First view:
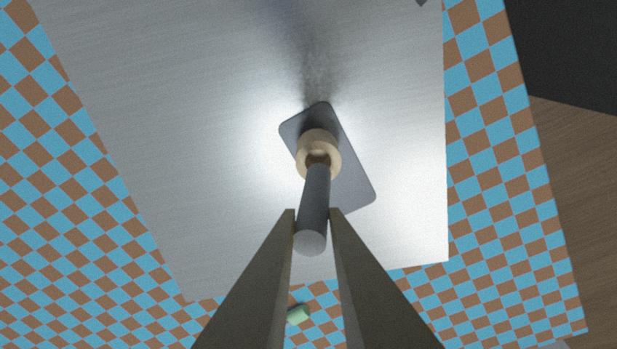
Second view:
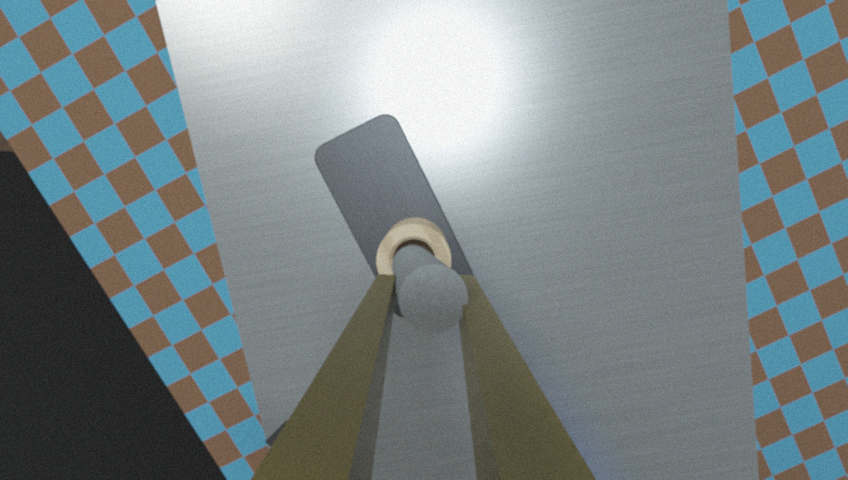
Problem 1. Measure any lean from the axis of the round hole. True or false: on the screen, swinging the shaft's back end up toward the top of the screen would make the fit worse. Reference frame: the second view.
True

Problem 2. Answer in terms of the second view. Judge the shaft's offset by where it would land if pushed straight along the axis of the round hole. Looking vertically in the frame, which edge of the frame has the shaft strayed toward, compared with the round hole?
The top edge

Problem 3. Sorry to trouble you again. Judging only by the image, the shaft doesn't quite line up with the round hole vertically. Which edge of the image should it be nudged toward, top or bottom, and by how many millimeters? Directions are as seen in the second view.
Bottom, 1.2 mm

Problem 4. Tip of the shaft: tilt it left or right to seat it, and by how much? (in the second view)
Right by 5.9°
